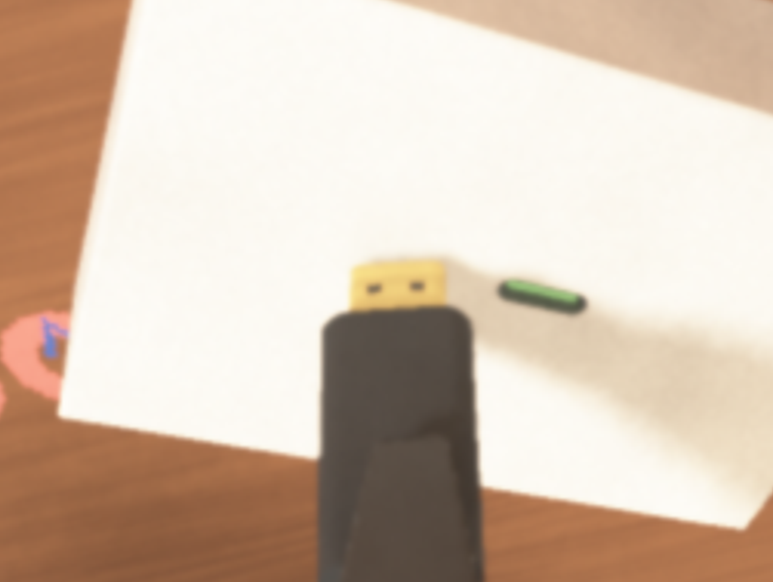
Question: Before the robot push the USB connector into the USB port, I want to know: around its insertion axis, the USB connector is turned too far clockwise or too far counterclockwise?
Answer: Too far counterclockwise
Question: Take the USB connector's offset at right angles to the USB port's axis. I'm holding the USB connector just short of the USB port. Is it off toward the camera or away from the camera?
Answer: It's off toward the camera.
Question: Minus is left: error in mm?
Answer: -12.7 mm
